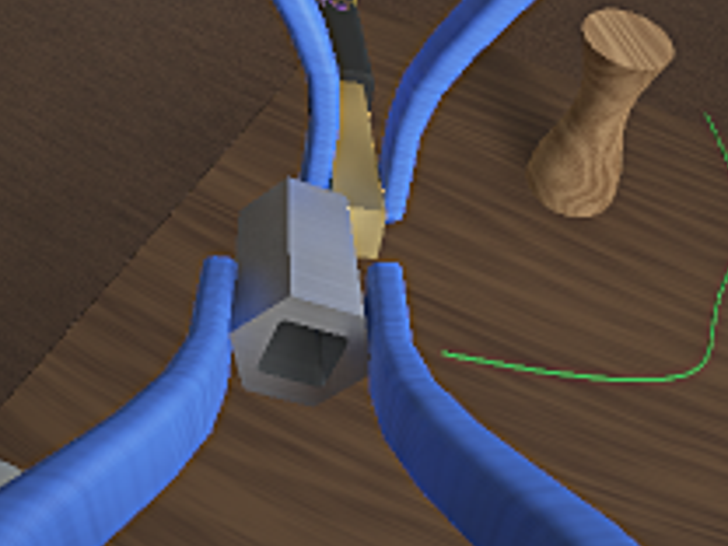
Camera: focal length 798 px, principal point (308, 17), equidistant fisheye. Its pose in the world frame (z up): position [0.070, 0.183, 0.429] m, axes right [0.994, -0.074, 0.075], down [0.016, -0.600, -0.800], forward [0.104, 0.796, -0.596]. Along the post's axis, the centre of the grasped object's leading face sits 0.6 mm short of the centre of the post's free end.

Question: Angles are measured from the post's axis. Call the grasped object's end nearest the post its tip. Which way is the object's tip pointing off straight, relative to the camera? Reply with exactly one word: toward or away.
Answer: toward
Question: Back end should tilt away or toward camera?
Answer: toward
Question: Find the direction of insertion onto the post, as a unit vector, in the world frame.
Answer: [0.10, 0.93, -0.36]
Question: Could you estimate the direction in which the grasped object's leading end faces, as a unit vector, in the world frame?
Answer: [0.06, 0.94, -0.33]
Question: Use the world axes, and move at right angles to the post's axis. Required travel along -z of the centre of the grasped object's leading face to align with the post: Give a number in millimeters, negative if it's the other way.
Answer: 0.3
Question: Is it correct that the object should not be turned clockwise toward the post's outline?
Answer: Yes
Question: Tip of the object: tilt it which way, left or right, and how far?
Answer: 2° to the right
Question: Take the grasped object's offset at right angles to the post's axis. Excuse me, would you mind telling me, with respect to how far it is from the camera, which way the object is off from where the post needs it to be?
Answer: Too near the camera
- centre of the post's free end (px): (354, 232)
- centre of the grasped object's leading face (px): (297, 228)
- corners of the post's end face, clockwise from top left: (331, 204), (387, 211), (377, 259), (322, 252)
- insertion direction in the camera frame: [0.00, -0.26, 0.96]
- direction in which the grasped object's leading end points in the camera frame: [-0.03, -0.30, 0.95]
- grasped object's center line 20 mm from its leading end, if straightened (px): (295, 297)
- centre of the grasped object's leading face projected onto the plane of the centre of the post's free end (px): (297, 227)
